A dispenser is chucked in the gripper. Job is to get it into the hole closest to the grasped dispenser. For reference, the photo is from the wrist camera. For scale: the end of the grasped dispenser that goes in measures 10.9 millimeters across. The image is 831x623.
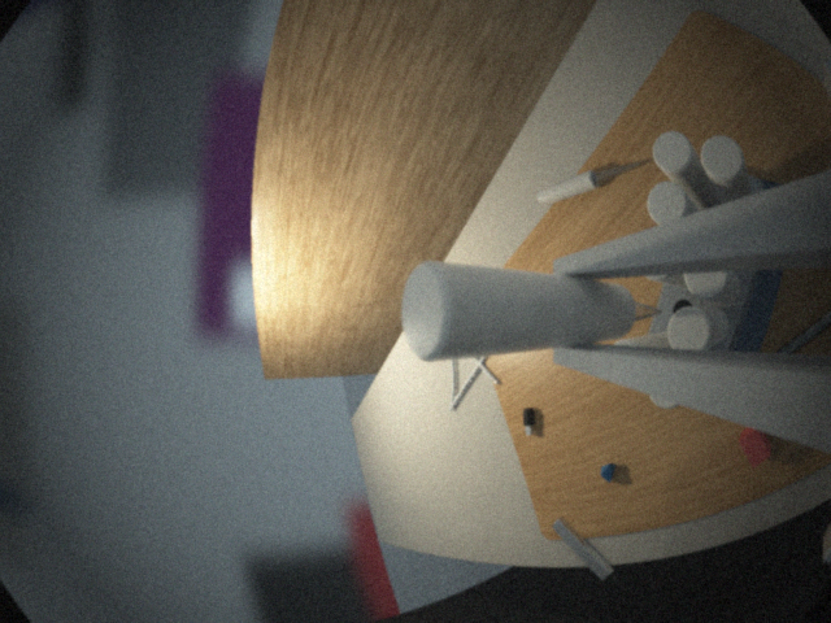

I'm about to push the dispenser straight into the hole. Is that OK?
Yes. It's lined up and straight, so slide it straight in.
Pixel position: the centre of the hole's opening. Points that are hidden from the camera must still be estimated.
[683, 311]
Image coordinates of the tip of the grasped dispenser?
[659, 311]
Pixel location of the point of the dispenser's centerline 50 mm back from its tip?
[615, 311]
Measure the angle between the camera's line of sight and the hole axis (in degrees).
14°
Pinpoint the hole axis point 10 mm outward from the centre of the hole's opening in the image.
[679, 311]
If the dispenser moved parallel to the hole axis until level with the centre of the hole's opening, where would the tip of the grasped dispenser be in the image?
[683, 311]
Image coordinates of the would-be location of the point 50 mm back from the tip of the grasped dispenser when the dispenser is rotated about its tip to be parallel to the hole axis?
[615, 311]
